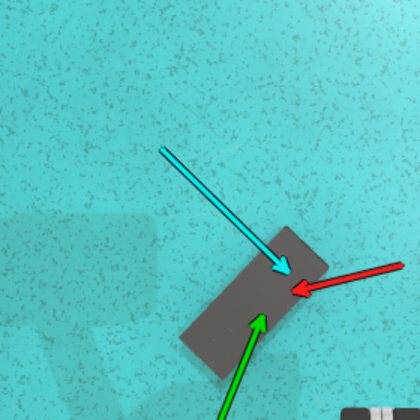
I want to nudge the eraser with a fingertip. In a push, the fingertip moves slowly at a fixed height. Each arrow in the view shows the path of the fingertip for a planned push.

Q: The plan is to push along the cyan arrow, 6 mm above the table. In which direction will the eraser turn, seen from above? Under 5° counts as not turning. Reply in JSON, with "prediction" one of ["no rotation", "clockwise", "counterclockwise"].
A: {"prediction": "clockwise"}
